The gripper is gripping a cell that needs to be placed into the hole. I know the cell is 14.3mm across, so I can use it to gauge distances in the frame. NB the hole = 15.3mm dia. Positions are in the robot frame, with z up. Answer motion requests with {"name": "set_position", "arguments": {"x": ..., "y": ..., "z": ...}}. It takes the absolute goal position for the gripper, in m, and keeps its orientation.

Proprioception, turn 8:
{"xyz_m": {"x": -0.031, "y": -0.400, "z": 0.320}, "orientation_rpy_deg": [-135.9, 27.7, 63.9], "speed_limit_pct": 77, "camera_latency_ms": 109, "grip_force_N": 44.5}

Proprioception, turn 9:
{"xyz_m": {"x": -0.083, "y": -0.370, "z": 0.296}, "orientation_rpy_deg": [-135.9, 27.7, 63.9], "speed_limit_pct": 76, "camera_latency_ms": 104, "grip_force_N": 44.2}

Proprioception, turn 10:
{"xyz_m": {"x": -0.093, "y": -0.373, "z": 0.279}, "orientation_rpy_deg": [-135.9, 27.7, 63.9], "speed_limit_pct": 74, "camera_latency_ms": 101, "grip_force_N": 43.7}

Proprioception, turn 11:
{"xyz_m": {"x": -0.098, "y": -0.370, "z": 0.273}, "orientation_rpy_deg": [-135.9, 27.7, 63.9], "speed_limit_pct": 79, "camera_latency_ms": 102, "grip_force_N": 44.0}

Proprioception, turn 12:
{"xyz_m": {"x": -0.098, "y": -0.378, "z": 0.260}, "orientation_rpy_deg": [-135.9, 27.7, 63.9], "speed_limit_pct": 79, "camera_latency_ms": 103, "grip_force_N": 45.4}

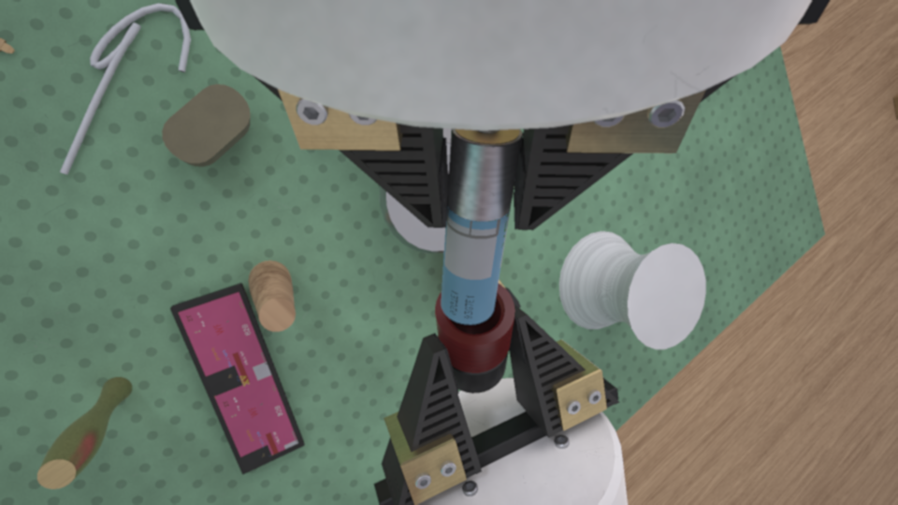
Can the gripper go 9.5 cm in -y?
{"name": "set_position", "arguments": {"x": -0.098, "y": -0.473, "z": 0.260}}
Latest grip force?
45.4 N
